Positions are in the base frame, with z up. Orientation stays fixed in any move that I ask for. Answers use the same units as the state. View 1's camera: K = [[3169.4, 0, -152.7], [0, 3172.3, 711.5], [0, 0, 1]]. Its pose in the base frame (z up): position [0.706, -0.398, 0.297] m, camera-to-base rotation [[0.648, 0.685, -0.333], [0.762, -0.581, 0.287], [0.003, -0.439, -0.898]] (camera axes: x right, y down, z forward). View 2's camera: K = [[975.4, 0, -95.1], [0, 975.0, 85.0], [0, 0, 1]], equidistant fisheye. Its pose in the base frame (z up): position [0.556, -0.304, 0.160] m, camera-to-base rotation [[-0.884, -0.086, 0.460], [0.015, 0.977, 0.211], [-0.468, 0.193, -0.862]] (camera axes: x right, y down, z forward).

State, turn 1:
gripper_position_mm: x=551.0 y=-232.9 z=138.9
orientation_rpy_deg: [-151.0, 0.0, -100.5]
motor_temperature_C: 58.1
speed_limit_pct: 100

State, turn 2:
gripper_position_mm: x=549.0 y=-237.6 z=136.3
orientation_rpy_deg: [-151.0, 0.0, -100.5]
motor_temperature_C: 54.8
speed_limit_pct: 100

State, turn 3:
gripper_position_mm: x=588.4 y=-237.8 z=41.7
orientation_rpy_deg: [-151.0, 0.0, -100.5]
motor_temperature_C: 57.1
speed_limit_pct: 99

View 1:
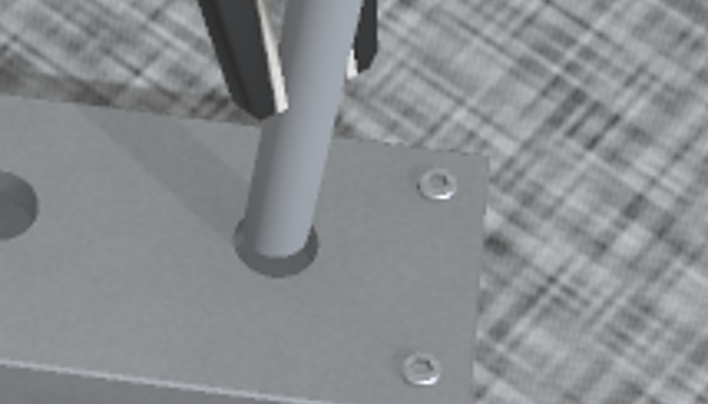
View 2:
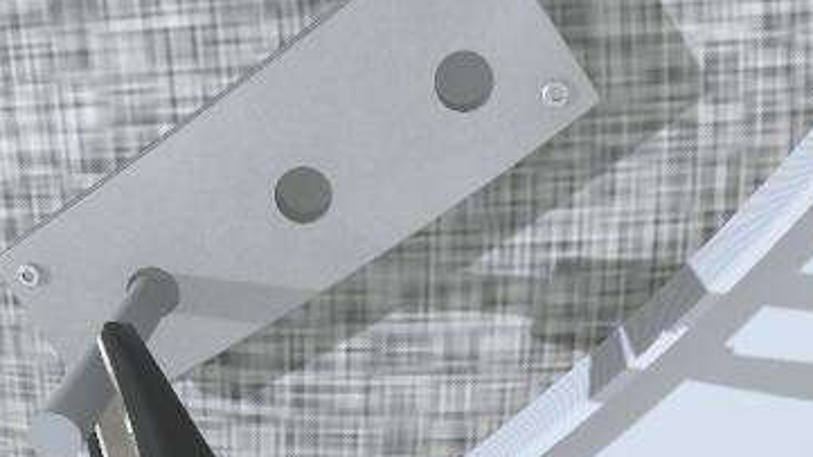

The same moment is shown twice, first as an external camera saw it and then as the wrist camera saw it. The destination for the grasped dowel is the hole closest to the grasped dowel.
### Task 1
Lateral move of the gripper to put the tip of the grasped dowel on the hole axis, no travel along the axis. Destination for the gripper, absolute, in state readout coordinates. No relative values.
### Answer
x=588.5 y=-237.4 z=41.7
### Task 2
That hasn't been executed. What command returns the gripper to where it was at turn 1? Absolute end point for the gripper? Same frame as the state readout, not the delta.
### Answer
x=551.0 y=-232.9 z=138.9
